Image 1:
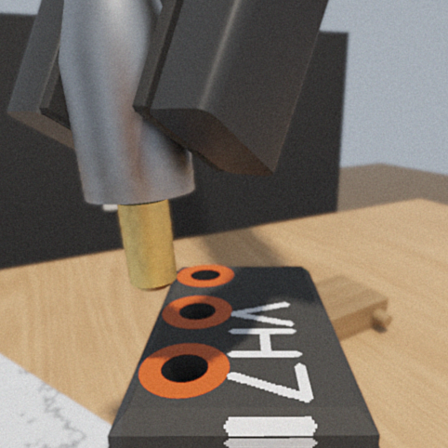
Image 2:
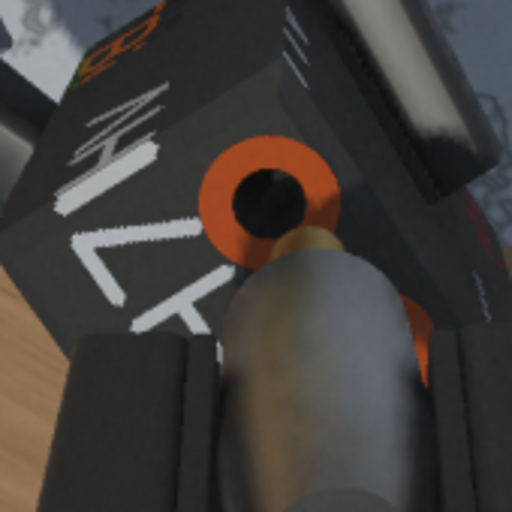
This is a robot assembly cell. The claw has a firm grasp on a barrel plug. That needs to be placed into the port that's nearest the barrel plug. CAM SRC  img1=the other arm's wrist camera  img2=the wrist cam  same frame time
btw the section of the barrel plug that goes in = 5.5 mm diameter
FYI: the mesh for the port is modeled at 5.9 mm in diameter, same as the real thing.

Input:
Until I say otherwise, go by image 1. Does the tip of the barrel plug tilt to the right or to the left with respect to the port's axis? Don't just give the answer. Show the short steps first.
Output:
Tip at (154, 284)
20 mm back along its center line: (128, 105)
If it were straight, that would be at (140, 105)
The difference has a component of 11.7 px to the left
At about 10.07 px/mm, that's 11.7 / 10.07 = 1.2 mm
Its tail end leans asin(1.2 / 20) = 3° that way, so its tip points to the right
Final answer: Right

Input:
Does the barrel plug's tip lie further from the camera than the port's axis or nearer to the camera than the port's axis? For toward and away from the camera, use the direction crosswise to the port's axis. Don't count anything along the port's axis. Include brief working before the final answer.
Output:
Image 1: tip at (154, 284), port at (184, 368)
Image 2: tip at (307, 259), port at (269, 203)
Let g be the gap along the axis, d the offset away from image 1's camera, and s the offset to the right in image 1
s ≈ -2.9 mm
In image 1 it looks 9.7 mm out along the axis: 0.82 g + 0.57 d + 0.02 s = 9.7
In image 2 it looks 3.0 mm across the axis (right is positive): 0.75 d - 0.67 s = 3.0
Solving: g = 10.9 mm, d = 1.4 mm
Final answer: Further

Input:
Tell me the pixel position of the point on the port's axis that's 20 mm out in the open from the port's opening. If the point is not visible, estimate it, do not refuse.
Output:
(175, 211)

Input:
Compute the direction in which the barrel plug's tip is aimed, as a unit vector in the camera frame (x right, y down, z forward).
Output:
[0.07, 0.95, 0.31]

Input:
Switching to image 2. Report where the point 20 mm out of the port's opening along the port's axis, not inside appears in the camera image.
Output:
(259, 343)

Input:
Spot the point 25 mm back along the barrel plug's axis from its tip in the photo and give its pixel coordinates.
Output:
(330, 481)

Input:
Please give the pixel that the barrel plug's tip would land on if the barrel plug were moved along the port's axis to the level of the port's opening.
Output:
(307, 191)

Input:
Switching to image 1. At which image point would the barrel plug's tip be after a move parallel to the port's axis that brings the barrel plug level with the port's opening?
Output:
(161, 364)

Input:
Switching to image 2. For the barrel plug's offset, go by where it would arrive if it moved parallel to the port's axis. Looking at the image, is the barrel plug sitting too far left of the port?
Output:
No
